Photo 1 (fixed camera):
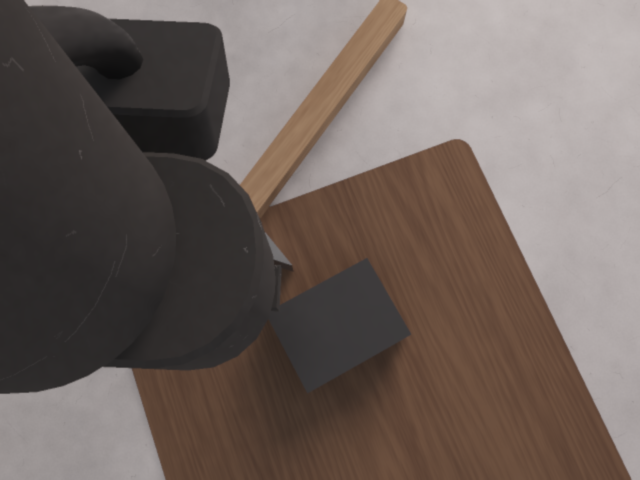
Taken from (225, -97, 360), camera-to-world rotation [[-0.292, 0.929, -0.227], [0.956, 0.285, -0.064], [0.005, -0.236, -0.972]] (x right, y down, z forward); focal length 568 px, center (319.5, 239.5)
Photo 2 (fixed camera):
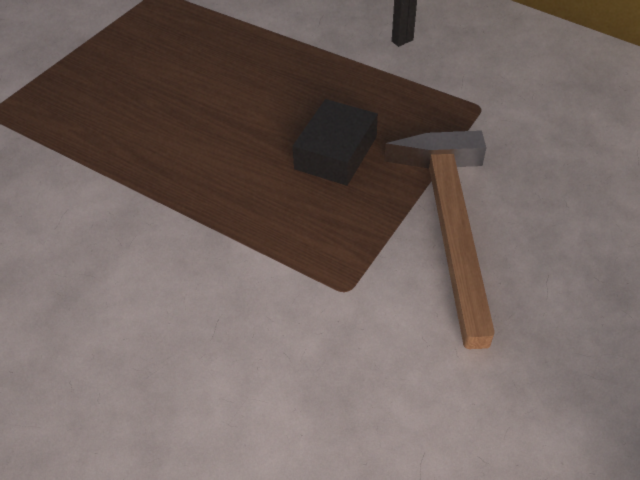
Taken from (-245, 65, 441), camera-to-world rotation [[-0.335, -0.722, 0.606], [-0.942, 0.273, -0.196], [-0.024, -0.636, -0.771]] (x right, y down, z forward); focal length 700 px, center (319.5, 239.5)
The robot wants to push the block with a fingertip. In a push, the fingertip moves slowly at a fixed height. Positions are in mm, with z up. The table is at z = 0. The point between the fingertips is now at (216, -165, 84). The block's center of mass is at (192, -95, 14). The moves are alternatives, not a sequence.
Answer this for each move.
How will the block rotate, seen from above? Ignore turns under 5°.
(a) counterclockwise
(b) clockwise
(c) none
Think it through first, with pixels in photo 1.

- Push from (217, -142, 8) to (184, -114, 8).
Center of mass: (337, 325)
Path: (250, 342) to (310, 304)
Looking along the push, its line passes 20 mm left of the center of mass.
Pushing on the left turns it clockwise.
Answer: b

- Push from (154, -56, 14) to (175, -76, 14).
Center of mass: (337, 325)
Path: (415, 284) to (374, 307)
Looking along the push, its line passes 1 mm left of the center of mass.
That leaves almost no lever to turn it.
Answer: c

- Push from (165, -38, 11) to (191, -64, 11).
Center of mass: (337, 325)
Path: (438, 310) to (386, 339)
Looking along the push, its line passes 22 mm left of the center of mass.
Pushing on the left turns it clockwise.
Answer: b

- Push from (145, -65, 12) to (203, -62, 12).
Center of mass: (337, 325)
Path: (404, 267) to (383, 359)
Looking along the push, its line passes 32 mm left of the center of mass.
Pushing on the left turns it clockwise.
Answer: b
